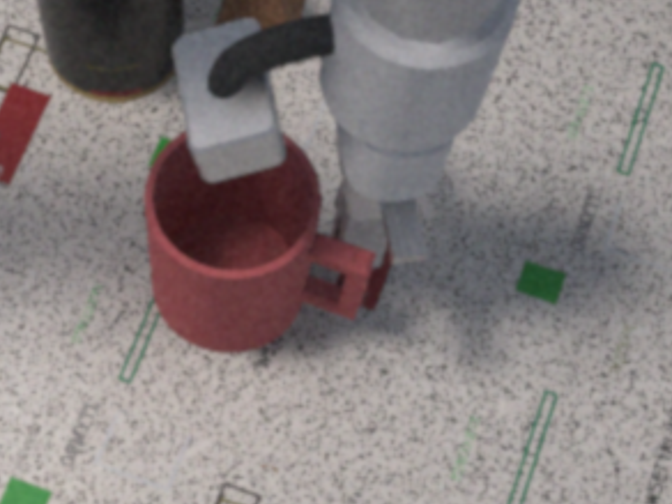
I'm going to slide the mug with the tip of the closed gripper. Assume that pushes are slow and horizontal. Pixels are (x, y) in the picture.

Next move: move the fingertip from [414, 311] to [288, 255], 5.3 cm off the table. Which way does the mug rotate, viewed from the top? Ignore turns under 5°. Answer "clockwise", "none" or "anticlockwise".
none
